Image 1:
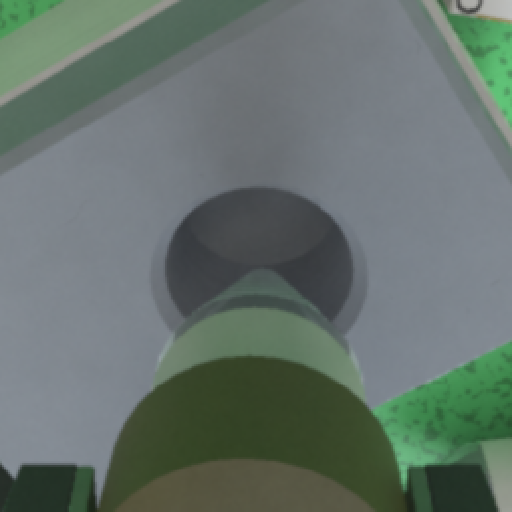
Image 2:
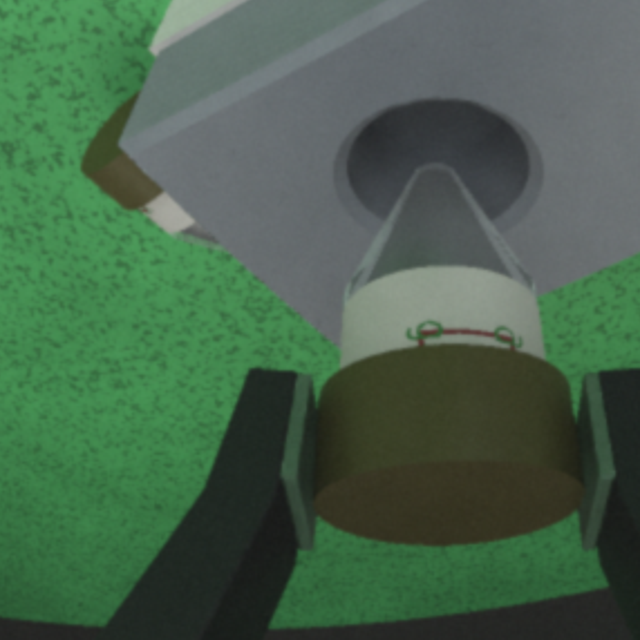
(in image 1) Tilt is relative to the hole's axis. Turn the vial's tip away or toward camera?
toward

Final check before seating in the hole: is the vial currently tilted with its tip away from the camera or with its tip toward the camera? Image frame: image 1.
It is tilted with its tip 6° away from the camera.

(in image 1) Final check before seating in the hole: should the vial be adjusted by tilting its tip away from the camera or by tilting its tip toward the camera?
It should be adjusted by tilting its tip 6° toward the camera.

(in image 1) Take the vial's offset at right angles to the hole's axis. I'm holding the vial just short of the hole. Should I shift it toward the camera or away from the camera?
I should shift it toward the camera.

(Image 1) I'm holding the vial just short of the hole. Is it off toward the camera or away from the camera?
It's off away from the camera.

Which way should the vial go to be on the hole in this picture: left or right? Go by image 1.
left

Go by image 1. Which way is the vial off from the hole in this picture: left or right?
right
